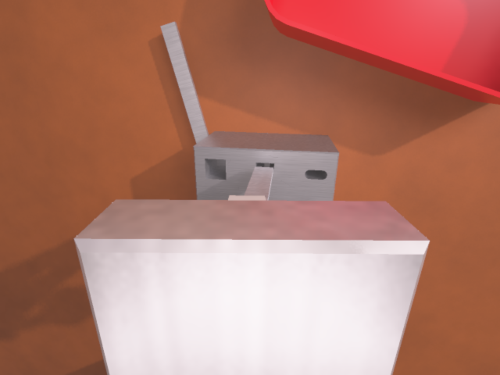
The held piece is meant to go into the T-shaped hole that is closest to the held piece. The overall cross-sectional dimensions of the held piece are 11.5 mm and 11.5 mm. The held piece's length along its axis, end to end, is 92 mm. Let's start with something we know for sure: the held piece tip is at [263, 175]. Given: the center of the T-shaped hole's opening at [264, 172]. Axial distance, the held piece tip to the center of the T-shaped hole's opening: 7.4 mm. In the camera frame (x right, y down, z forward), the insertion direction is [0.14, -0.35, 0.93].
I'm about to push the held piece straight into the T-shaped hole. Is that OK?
Yes. It's lined up and straight, so slide it straight in.
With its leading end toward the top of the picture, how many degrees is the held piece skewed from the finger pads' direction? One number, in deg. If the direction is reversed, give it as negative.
0
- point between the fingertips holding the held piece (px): [246, 220]
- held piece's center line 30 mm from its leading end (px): [259, 194]
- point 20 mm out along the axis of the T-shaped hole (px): [261, 182]
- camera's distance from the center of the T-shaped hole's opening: 18.4 cm
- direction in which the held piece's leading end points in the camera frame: [0.14, -0.35, 0.93]
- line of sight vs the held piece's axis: 20 degrees
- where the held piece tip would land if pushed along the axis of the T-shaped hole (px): [264, 172]
